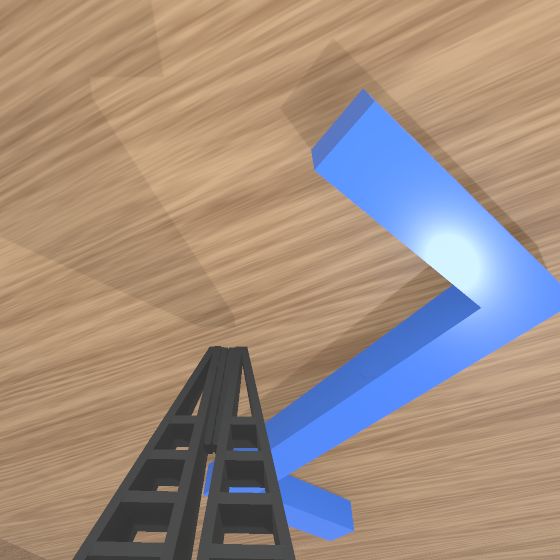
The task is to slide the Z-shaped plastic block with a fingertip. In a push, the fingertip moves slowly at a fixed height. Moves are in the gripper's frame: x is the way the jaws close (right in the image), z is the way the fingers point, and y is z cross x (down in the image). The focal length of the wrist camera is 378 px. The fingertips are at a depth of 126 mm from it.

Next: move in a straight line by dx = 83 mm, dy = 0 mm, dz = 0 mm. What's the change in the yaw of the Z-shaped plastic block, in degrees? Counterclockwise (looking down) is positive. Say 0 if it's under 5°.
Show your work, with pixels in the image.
The push goes from (229, 352) to (479, 355).
In the image, it goes mostly right.
The center of mass is at (340, 406).
The push's line passes above the center of mass.
Pushing right, above the center of mass, turns it clockwise.
Answer: -14

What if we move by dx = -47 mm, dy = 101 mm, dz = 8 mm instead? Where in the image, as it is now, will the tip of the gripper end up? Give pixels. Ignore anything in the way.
(155, 476)

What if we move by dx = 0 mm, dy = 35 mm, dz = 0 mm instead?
(236, 414)

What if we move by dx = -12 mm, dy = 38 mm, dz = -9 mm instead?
(201, 438)

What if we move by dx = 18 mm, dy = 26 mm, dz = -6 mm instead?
(283, 415)

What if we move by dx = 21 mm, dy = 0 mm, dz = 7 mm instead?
(291, 338)
